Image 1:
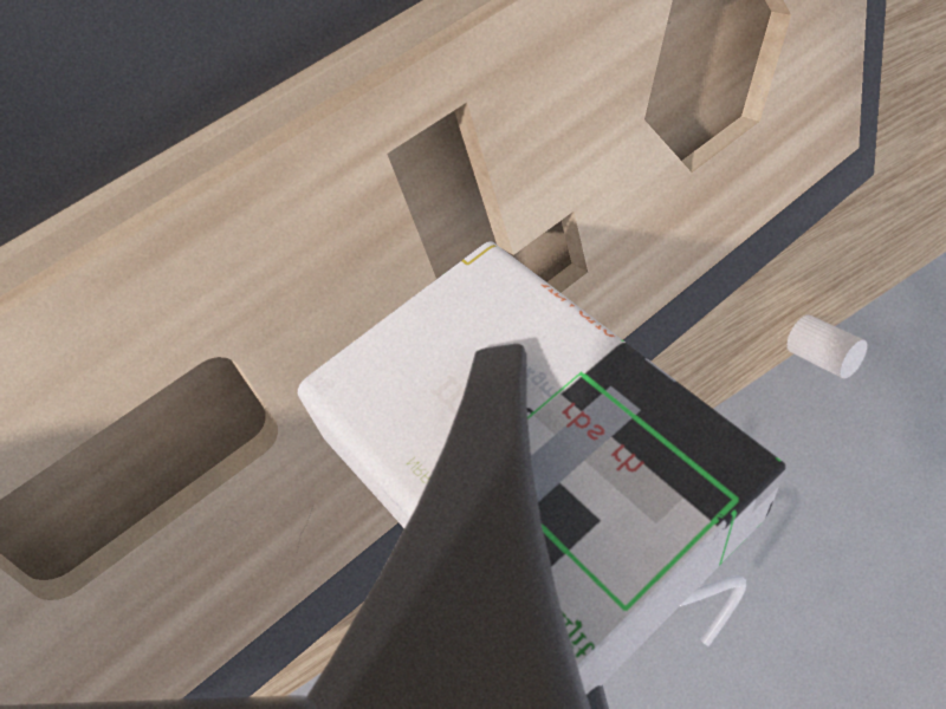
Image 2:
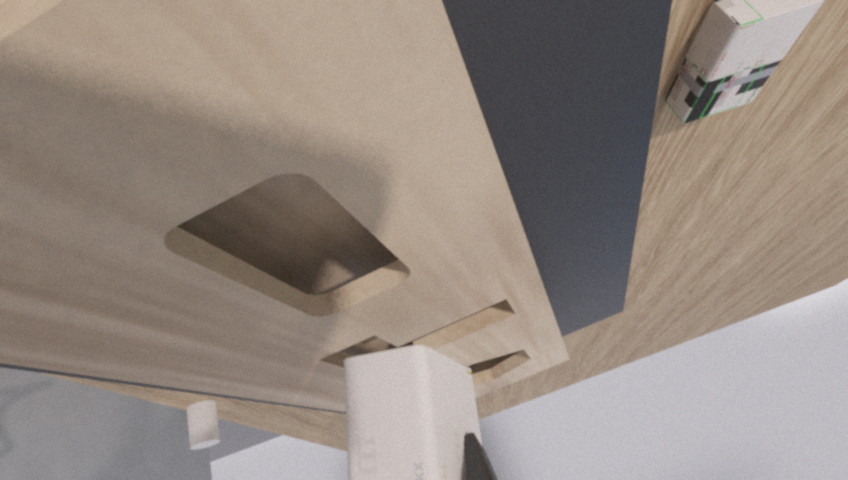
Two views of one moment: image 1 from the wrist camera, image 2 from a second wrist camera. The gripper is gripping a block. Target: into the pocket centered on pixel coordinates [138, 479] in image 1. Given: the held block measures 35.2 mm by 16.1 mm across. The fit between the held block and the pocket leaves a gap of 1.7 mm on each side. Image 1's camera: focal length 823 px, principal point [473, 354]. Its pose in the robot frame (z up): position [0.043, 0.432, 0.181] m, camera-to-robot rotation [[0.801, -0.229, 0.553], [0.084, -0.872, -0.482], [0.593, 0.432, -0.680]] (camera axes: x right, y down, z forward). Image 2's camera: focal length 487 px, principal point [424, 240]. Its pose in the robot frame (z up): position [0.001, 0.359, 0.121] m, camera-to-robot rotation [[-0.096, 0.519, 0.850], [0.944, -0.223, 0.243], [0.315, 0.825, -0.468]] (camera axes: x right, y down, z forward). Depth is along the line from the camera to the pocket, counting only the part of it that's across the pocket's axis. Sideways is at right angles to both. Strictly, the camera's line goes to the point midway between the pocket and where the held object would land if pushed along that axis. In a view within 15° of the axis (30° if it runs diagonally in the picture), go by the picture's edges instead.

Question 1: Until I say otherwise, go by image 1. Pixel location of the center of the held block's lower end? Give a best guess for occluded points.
[409, 341]
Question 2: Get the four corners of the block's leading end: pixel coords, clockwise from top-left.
[292, 386], [493, 235], [505, 304], [327, 444]
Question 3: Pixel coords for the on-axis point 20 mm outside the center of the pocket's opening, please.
[191, 569]
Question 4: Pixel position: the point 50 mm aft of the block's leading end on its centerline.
[678, 589]
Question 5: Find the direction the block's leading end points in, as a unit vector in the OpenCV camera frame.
[-0.65, -0.57, 0.51]
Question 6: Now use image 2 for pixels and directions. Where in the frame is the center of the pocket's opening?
[311, 262]
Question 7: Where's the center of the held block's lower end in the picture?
[414, 364]
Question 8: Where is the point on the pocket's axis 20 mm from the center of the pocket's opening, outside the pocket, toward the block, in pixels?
[345, 398]
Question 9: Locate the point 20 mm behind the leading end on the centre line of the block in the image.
[425, 469]
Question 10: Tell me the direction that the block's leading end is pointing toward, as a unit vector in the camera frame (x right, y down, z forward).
[-0.11, -0.90, 0.41]
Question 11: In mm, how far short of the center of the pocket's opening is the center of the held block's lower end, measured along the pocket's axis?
8 mm
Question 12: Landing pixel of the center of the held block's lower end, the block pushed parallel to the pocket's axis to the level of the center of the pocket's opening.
[402, 327]
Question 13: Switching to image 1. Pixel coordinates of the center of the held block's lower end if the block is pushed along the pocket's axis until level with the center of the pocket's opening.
[378, 317]
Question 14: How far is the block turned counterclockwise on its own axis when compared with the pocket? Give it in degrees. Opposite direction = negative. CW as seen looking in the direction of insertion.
1
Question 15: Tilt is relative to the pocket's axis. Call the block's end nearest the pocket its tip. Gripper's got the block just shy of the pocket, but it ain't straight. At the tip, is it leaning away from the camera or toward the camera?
Toward
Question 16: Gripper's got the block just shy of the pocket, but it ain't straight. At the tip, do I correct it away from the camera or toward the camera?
Away
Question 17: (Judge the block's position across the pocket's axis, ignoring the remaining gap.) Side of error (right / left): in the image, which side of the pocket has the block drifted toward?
Right
